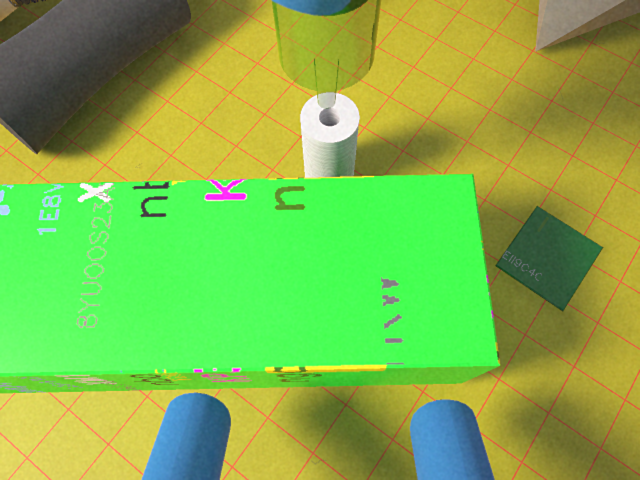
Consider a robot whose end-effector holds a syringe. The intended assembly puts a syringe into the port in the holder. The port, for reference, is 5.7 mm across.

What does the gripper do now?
Move the syringe 0.8 mm right and 2.6 mm to the far side. Then push it straight in.
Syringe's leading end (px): [326, 101]
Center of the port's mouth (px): [329, 117]
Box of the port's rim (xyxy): [318, 107, 341, 126]
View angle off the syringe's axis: 35.9°
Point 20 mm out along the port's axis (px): [330, 64]
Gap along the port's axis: 10.3 mm
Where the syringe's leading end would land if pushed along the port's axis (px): [326, 125]
